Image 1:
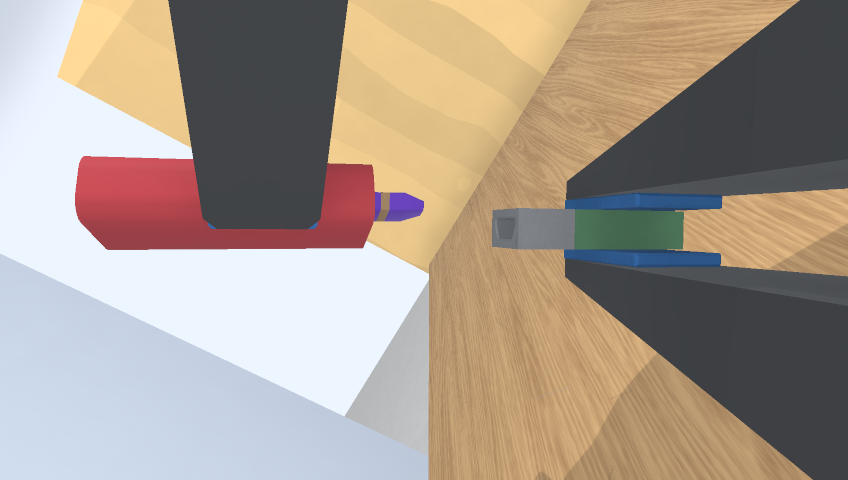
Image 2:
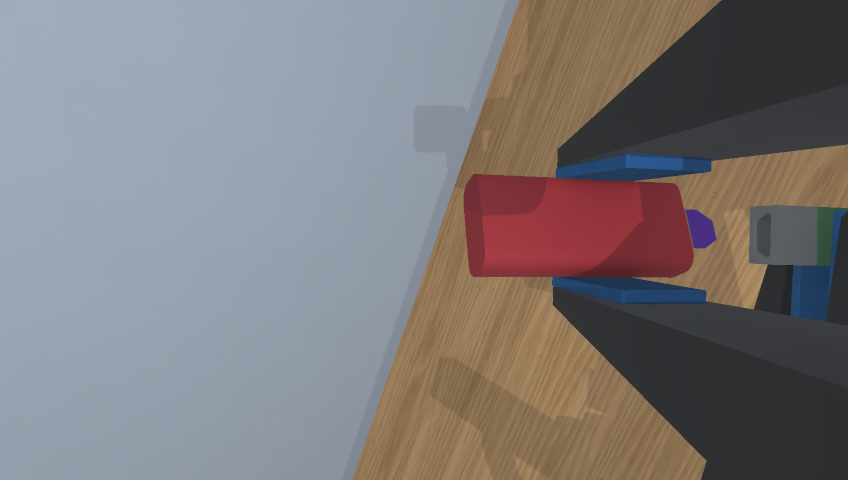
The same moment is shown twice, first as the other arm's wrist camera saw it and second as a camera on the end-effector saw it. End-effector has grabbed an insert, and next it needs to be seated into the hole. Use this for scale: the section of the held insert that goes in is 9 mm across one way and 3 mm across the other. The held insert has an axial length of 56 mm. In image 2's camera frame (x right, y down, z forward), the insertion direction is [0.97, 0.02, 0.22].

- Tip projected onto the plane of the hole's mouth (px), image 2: [774, 233]
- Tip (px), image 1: [421, 209]
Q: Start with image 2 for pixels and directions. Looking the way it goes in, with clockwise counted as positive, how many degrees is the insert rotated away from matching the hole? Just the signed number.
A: -20.1
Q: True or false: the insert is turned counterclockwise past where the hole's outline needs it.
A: True
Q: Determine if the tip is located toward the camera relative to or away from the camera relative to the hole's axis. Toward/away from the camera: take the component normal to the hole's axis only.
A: Toward
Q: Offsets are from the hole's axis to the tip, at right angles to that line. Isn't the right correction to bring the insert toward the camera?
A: No
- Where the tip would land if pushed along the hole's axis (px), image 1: [503, 210]
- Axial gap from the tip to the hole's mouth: 16.7 mm
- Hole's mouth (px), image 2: [762, 234]
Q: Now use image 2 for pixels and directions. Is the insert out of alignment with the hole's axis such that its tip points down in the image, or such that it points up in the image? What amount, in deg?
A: Up, 0.2°
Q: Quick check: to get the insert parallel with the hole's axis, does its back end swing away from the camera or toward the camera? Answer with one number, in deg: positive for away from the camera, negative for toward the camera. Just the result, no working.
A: -0.5
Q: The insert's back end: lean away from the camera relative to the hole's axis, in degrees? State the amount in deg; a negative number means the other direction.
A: 0.5
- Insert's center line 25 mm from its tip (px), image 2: [610, 228]
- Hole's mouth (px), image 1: [504, 228]
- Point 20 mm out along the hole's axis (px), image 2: [688, 232]
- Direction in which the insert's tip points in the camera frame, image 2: [0.98, 0.02, 0.22]
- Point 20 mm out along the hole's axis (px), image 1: [405, 227]
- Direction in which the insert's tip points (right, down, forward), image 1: [0.97, 0.00, 0.24]
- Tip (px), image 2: [712, 231]
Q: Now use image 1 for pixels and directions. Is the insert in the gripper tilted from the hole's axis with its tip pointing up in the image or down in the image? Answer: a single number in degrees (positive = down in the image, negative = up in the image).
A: -0.5
